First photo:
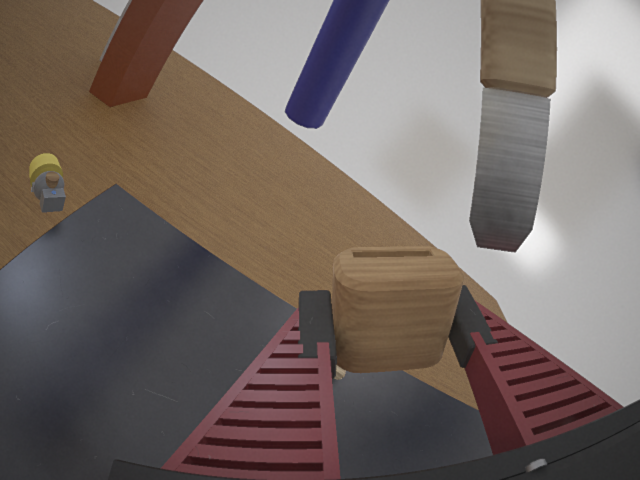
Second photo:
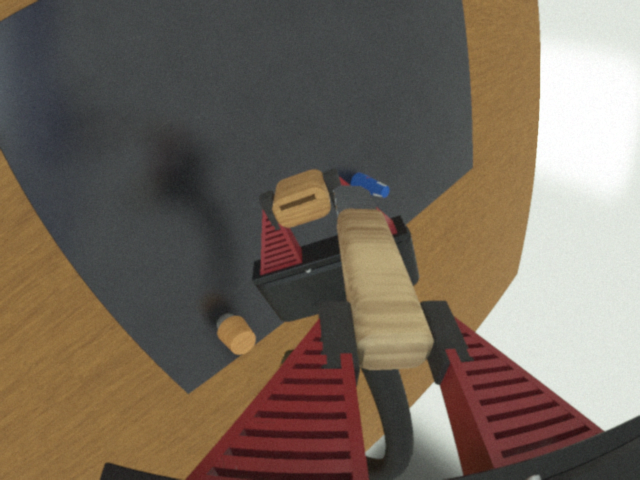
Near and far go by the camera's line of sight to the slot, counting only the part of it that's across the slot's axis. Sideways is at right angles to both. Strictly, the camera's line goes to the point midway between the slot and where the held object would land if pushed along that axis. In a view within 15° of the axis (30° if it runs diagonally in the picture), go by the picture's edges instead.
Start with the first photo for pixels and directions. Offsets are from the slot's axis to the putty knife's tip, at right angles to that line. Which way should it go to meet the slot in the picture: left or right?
Left
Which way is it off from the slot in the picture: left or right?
Right
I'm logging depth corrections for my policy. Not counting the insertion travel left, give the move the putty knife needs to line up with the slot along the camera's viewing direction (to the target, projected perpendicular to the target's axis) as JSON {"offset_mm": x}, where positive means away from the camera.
{"offset_mm": -14.9}
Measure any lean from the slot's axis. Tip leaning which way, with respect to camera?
Toward the camera.
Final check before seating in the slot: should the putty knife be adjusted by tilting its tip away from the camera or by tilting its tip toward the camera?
It should be adjusted by tilting its tip 4° away from the camera.
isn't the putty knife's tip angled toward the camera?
yes
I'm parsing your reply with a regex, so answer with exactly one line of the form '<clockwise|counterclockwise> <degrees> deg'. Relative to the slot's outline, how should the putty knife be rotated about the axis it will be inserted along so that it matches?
counterclockwise 22 deg
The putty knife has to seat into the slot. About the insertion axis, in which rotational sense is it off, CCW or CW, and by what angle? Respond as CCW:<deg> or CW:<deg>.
CW:22
